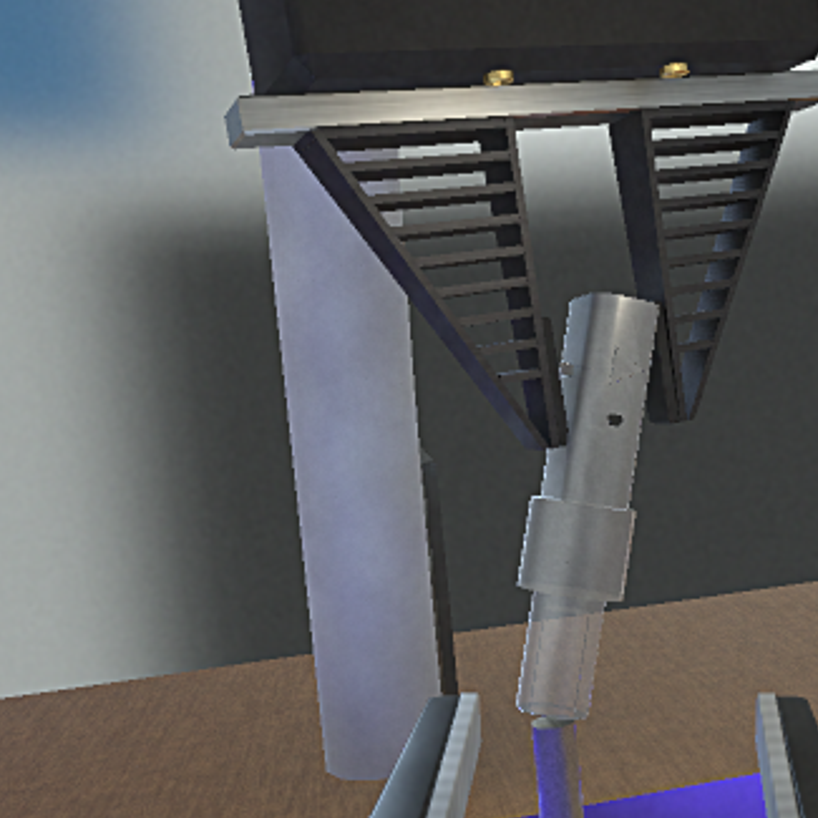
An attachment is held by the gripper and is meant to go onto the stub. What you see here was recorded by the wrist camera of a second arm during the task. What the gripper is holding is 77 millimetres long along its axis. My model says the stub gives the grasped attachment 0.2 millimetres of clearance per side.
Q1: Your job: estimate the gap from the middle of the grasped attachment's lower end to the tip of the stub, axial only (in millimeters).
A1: 1.8

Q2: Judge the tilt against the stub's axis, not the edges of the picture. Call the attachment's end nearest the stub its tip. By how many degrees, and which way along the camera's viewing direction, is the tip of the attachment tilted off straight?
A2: 6° toward the camera

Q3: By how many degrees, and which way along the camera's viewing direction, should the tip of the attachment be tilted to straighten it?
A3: 6° away from the camera

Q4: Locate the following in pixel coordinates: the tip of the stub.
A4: (553,721)

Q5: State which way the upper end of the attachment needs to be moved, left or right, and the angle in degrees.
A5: Left, 14 degrees

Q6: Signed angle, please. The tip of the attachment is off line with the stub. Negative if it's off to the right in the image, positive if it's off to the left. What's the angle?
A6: 14°

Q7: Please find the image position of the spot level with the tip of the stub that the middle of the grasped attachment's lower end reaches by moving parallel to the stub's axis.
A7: (552,720)

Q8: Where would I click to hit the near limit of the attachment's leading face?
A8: (553,719)

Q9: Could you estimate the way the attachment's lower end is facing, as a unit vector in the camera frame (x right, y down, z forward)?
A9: [-0.15, 0.99, -0.05]

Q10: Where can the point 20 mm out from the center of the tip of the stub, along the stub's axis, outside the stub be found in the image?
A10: (543,614)

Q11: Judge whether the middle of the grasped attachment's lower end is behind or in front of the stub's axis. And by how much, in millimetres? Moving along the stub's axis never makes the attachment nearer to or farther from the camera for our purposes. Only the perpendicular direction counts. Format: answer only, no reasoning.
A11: 0.7 mm behind

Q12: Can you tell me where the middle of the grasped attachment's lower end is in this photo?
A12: (552,711)

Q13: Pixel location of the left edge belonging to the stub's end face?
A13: (531,724)

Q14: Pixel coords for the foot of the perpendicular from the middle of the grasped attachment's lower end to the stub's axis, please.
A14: (552,712)

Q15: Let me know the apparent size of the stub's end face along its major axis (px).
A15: 44

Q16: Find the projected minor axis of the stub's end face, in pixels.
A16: 14
